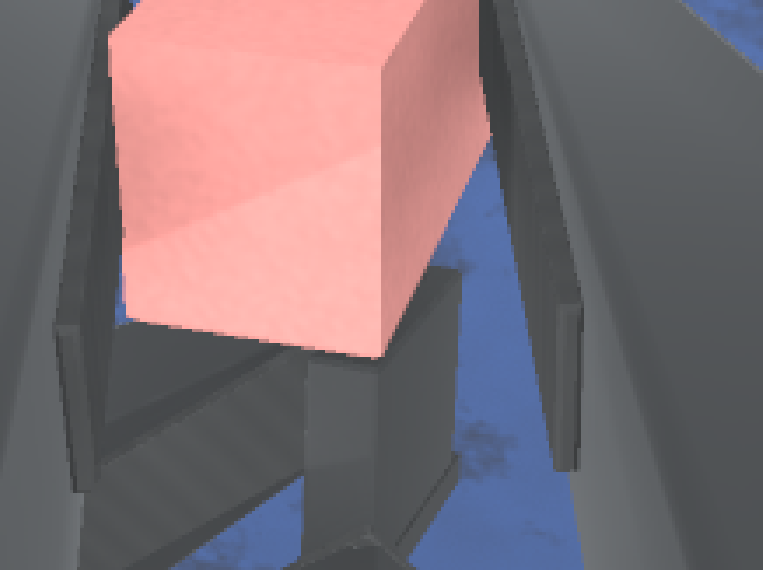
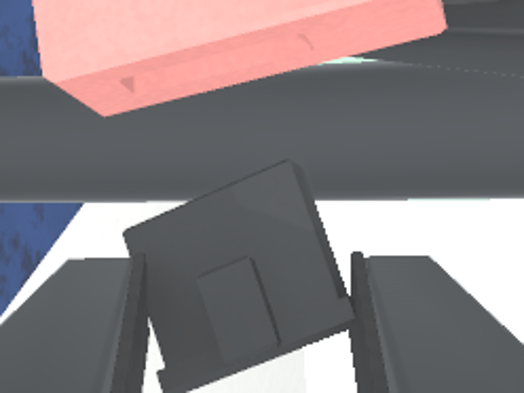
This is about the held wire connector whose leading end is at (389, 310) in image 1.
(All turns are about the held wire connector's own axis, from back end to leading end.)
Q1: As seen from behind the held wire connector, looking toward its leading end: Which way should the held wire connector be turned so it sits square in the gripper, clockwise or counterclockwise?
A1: clockwise

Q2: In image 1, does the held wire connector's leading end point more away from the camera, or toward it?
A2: toward
